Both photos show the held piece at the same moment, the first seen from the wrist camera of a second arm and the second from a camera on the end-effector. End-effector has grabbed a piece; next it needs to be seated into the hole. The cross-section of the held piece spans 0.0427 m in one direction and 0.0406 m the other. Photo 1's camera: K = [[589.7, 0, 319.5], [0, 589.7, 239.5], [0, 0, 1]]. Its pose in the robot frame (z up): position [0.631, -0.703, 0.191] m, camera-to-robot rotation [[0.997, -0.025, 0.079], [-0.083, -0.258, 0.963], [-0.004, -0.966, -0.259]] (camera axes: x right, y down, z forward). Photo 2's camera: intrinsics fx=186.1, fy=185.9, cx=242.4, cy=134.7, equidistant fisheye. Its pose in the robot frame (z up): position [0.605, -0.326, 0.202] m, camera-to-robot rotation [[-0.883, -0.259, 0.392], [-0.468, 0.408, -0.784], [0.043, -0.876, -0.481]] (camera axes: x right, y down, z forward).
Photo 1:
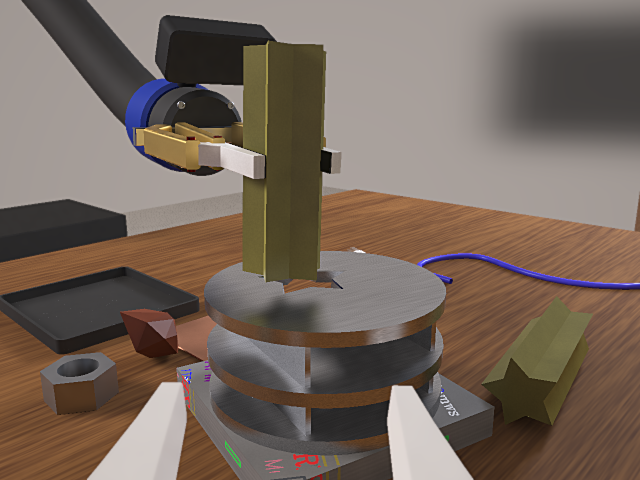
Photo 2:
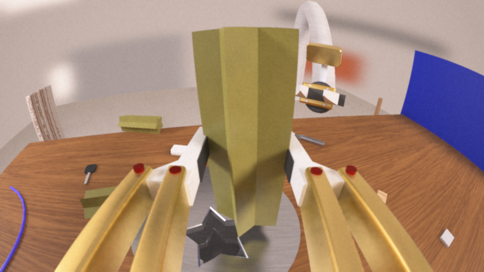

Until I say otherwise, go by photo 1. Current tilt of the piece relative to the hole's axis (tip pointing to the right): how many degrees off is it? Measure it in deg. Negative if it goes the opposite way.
-2

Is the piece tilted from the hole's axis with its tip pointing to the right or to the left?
left

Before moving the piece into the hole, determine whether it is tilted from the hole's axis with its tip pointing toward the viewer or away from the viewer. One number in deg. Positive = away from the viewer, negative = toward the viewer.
-4

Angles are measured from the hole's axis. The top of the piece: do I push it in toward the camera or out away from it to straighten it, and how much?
In toward the camera, 4 degrees

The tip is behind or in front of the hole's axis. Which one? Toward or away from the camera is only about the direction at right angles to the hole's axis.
in front

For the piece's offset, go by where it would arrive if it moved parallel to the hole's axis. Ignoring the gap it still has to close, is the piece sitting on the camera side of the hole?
Yes
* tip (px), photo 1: (284, 272)
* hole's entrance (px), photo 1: (305, 278)
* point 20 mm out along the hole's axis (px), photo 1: (305, 244)
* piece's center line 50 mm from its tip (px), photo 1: (285, 178)
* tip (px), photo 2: (248, 211)
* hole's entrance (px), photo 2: (216, 235)
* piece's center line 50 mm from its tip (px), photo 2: (248, 158)
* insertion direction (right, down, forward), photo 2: [-0.04, 0.88, 0.48]
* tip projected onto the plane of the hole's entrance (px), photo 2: (247, 220)
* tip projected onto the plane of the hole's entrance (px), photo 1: (284, 292)
